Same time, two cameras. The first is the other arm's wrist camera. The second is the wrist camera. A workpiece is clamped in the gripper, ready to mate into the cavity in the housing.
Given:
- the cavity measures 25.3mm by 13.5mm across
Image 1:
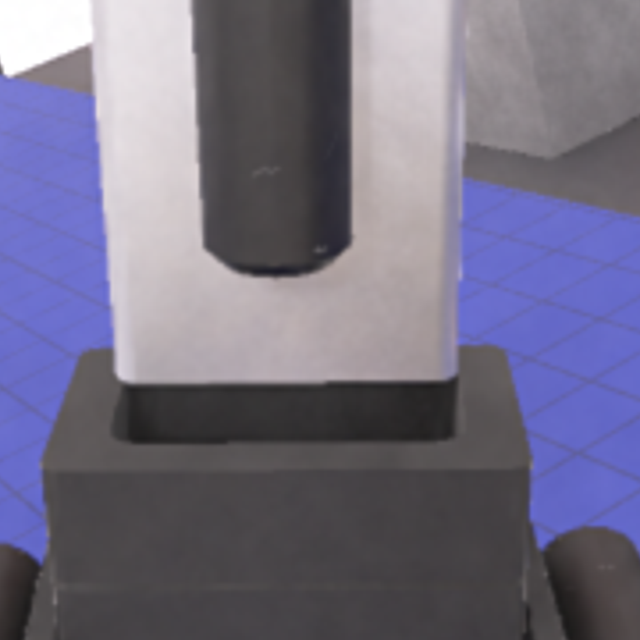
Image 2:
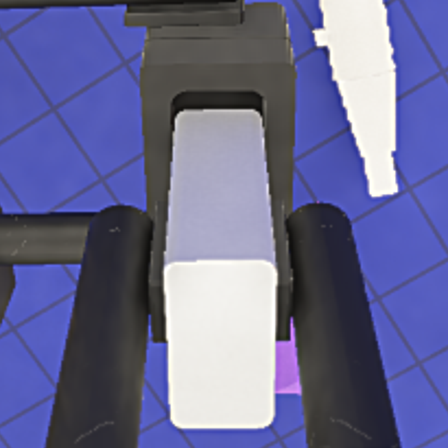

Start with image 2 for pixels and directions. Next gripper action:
It's lined up and straight, so guide it straight in.
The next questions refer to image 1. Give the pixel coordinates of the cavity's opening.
(289, 402)
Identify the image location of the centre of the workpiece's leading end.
(287, 349)
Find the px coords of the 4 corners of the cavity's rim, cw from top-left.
(127, 367), (456, 364), (469, 441), (104, 444)
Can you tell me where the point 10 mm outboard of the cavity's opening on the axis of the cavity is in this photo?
(286, 273)
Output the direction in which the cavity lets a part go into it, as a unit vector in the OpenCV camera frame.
[0.02, 0.89, 0.45]
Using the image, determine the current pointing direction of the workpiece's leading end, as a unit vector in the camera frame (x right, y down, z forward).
[0.02, 0.89, 0.45]
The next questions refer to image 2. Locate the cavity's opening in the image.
(219, 169)
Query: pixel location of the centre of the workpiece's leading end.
(219, 184)
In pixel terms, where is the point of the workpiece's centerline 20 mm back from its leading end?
(220, 267)
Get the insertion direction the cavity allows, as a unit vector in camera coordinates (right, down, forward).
[0.00, -0.49, 0.87]
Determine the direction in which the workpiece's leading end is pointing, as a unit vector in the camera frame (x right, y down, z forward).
[0.00, -0.49, 0.87]
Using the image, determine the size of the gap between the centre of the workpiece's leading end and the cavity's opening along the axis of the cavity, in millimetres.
4
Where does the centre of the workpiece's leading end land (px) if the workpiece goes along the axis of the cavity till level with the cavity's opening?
(219, 169)
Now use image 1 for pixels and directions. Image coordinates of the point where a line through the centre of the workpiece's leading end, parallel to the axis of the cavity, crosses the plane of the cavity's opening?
(289, 402)
